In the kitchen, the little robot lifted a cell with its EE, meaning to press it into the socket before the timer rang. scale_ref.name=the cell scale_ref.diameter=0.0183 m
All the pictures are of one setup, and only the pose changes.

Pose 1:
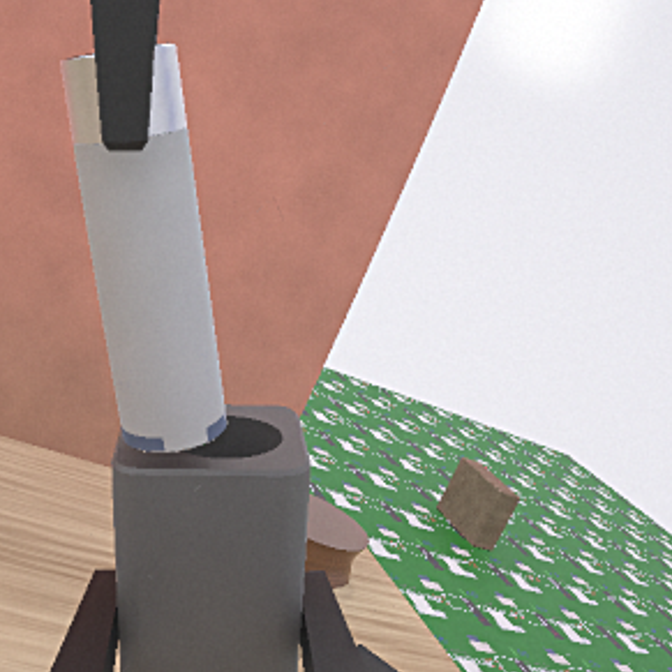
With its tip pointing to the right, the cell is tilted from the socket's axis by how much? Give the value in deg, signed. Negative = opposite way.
8
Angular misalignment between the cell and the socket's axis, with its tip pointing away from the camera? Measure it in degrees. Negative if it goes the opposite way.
3
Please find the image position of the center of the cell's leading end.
(175,430)
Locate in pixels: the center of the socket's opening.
(225,435)
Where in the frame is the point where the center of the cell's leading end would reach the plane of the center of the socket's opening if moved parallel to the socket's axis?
(175,449)

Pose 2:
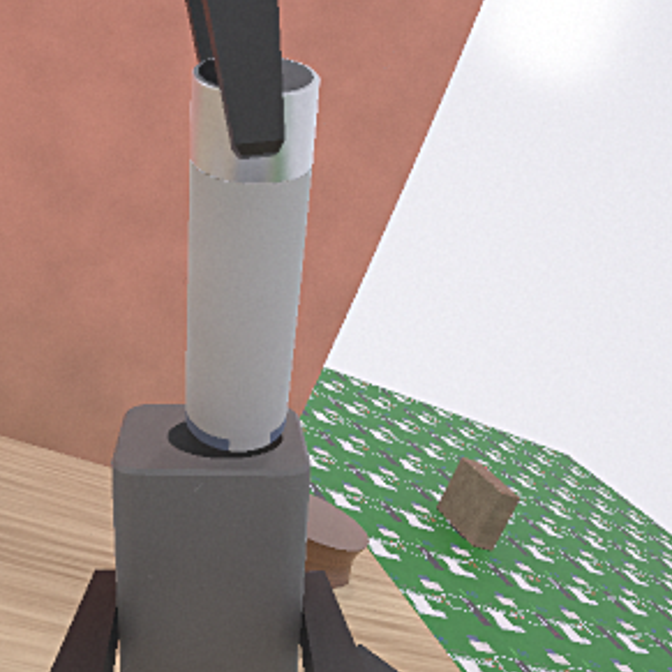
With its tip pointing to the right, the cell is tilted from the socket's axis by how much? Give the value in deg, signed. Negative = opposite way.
-2
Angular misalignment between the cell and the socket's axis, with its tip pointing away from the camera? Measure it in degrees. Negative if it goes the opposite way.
20
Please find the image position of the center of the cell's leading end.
(235,418)
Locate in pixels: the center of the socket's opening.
(225,435)
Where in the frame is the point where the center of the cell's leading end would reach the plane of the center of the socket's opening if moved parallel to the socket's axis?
(235,435)

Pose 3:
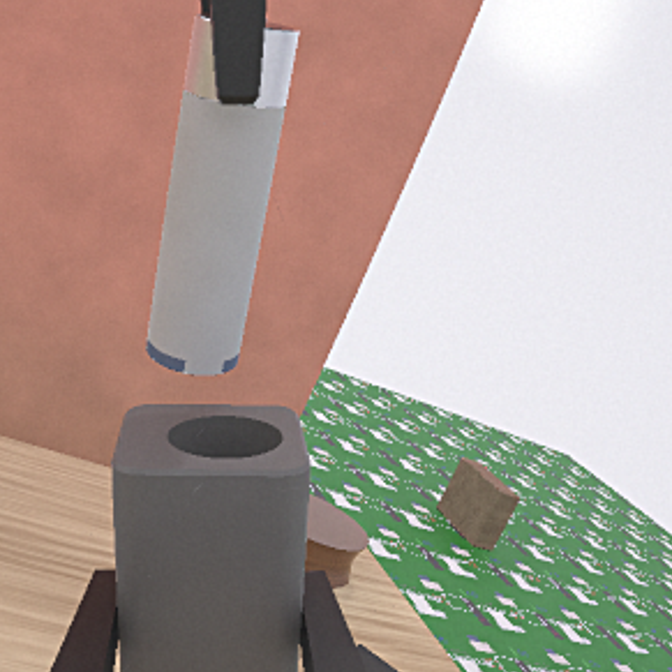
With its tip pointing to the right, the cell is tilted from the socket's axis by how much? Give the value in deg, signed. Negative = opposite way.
-9
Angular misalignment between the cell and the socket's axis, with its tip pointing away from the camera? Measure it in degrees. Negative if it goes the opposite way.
9
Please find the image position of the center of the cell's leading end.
(191,354)
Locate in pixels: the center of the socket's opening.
(225,435)
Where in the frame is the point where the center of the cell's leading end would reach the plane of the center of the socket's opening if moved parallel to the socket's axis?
(191,405)

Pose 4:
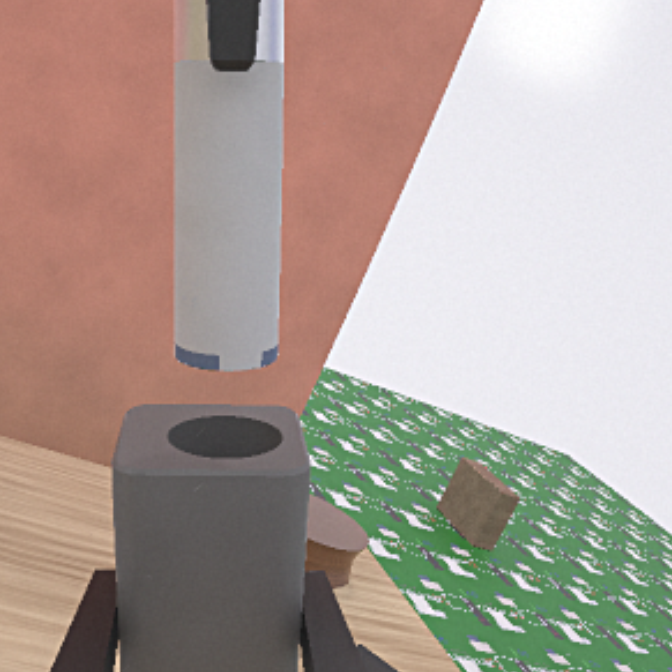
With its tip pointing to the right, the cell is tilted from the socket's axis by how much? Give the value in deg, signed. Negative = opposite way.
0
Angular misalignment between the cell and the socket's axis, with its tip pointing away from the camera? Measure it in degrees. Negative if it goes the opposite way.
0
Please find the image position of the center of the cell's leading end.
(226,357)
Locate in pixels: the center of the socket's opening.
(225,435)
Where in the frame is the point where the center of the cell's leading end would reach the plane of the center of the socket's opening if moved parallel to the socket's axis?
(225,435)

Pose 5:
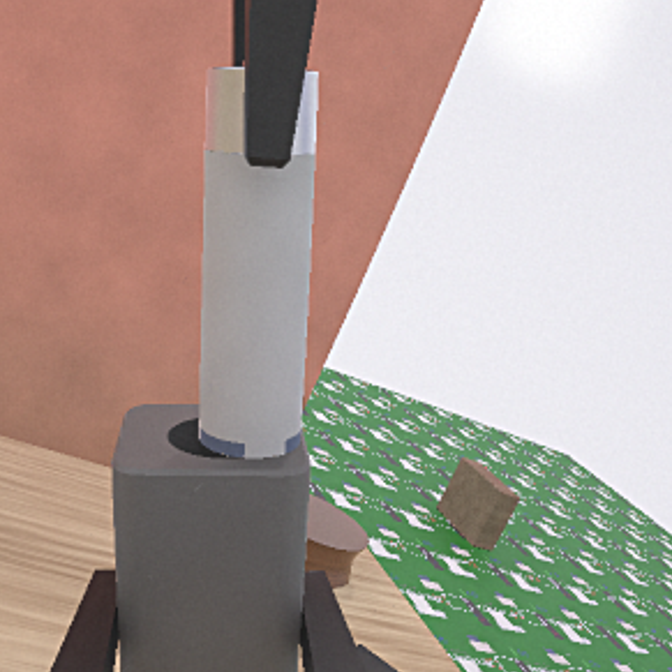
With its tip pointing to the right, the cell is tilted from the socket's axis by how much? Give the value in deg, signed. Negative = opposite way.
-1
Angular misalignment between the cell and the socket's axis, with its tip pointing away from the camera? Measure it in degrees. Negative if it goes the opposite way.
1
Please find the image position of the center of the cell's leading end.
(249,439)
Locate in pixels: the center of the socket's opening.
(225,435)
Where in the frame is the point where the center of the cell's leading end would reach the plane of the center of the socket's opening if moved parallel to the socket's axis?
(249,441)

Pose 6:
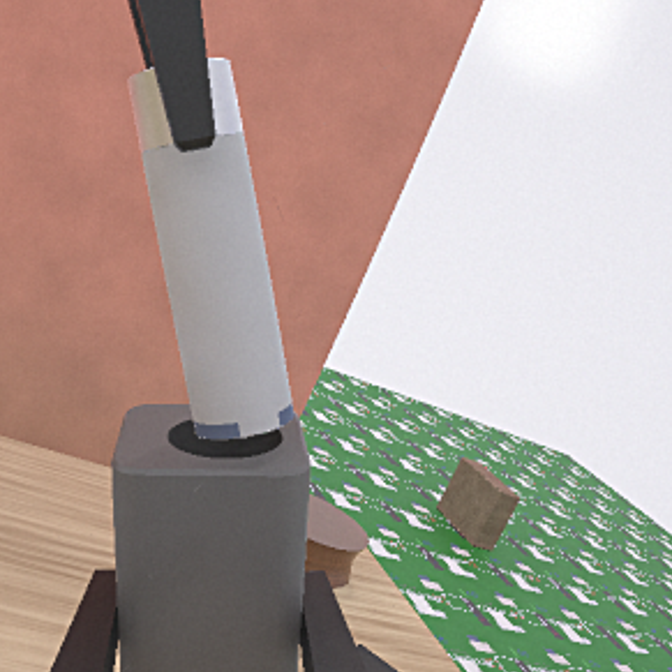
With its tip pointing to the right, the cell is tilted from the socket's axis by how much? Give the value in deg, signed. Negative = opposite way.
11
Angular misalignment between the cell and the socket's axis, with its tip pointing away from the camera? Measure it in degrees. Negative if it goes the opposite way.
-6
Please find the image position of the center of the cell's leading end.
(245,425)
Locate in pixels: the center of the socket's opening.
(225,435)
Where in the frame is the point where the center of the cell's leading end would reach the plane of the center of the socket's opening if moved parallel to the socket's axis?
(244,435)
